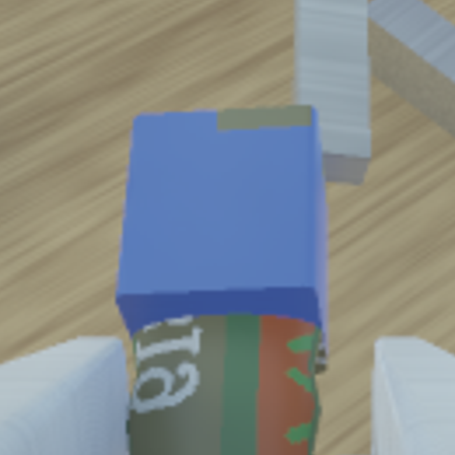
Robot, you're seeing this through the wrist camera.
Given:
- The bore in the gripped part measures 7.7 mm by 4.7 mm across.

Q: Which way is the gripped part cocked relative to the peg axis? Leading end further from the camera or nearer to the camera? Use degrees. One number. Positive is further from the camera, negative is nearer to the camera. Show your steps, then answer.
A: If it were straight, the gripped part would be seen about 49° from end-on
It's seen about 49° from end-on
Its tail end leans 49 - 49 = 0°
So: 0
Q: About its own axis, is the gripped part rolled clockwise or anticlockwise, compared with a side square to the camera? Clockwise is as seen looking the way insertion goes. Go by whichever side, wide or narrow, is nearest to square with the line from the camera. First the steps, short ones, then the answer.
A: Across its leading end, its midline runs from (147, 164) to (323, 154)
Square to the camera, that would run from (145, 153) to (322, 165)
So it's rolled about 10° anticlockwise
So: anticlockwise
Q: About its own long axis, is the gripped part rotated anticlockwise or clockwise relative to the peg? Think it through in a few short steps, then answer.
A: Across its leading end, its midline runs from (147, 164) to (323, 154)
Matched to the peg, that would run from (145, 148) to (322, 169)
So it's rolled about 15° anticlockwise
So: anticlockwise
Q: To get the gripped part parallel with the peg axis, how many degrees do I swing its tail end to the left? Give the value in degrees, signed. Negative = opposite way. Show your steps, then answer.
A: Leading end at (234, 159)
30 mm back along its center line: (222, 432)
If it were straight, that would be at (222, 432)
The difference has a component of 0.0 px to the left
At about 11.77 px/mm, that's 0.0 / 11.77 = 0.0 mm
Its tail end leans asin(0.0 / 30) = 0° that way
So: 0
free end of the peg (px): (330, 167)
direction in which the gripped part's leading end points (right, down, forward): [0.00, -0.89, 0.46]
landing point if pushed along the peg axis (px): (234, 158)
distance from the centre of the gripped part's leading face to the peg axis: 9.4 mm
